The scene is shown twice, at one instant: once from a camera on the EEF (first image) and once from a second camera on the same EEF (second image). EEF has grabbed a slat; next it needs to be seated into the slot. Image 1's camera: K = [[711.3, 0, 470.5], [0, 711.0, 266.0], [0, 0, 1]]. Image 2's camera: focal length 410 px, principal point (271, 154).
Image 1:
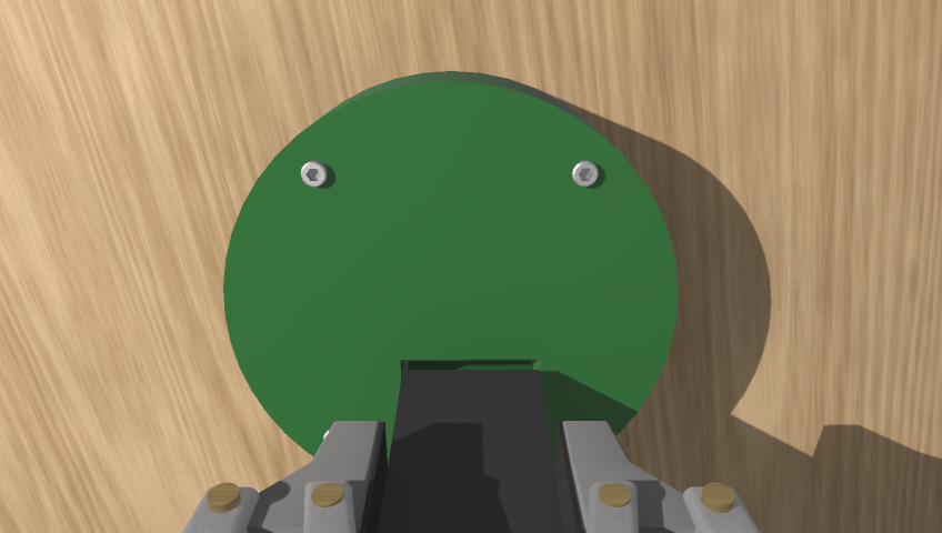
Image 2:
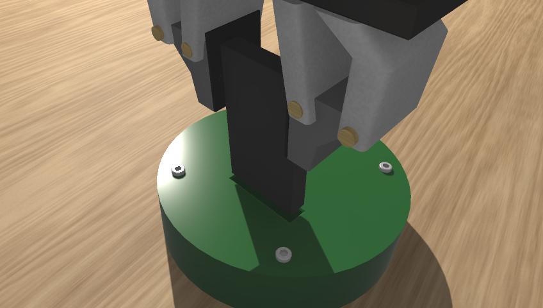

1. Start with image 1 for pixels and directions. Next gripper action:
Swing the slat's rear end 5° towards the camera, pivoting on its tip. Then guide it straight in.
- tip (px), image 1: (471, 382)
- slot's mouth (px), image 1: (470, 376)
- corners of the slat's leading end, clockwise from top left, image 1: (402, 369), (539, 369), (537, 395), (404, 395)
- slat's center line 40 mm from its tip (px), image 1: (471, 517)
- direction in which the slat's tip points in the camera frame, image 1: [0.00, -0.43, 0.90]
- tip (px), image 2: (266, 188)
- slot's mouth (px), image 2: (265, 194)
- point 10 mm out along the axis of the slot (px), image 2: (267, 173)
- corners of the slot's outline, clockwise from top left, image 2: (231, 178), (244, 169), (303, 211), (289, 221)
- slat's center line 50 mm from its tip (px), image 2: (265, 67)
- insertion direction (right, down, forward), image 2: [-0.07, 0.77, 0.63]
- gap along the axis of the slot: 2.9 mm
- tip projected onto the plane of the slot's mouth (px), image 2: (266, 194)
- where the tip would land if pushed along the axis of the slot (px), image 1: (470, 375)
